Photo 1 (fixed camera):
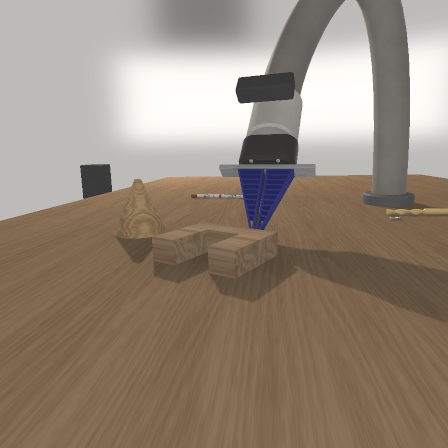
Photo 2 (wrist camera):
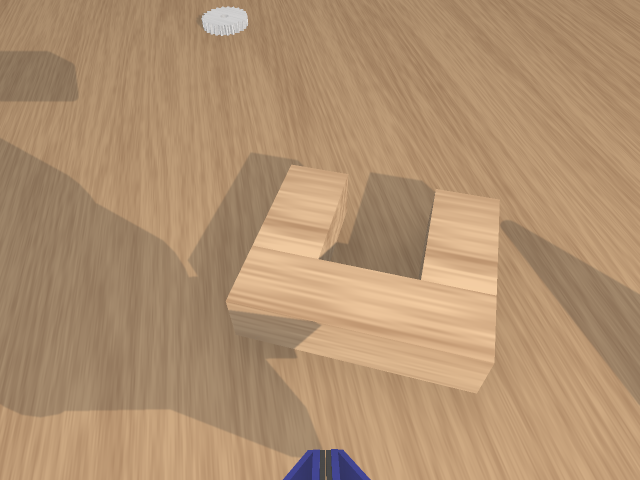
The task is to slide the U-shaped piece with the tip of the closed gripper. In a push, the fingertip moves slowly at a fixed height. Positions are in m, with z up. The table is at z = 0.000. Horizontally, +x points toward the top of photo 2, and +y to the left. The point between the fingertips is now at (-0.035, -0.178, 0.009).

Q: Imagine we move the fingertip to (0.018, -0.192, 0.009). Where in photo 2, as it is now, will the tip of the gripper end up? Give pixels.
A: (361, 316)

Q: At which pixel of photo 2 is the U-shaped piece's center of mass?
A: (370, 274)

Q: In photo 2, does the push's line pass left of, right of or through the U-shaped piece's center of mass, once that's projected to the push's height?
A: Through it

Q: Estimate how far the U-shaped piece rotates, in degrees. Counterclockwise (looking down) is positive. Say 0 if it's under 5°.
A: 0
